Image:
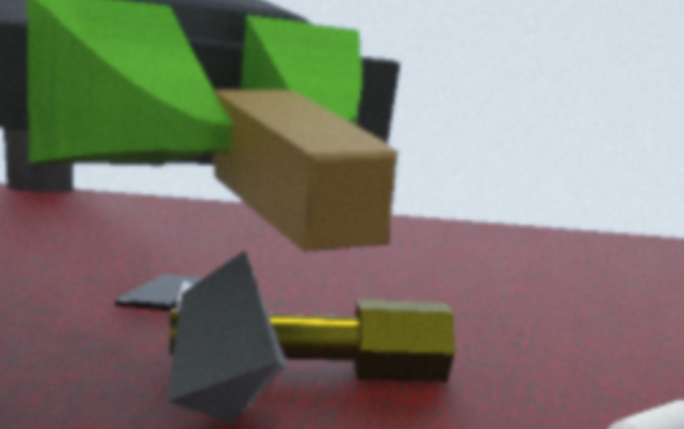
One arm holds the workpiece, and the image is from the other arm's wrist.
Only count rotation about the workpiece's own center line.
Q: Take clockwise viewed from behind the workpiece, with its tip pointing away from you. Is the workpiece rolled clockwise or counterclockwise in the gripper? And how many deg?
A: 4° clockwise
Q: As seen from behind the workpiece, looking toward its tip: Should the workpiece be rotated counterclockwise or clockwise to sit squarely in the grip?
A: Counterclockwise
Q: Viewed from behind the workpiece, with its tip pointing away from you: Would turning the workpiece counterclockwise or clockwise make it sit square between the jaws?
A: Counterclockwise
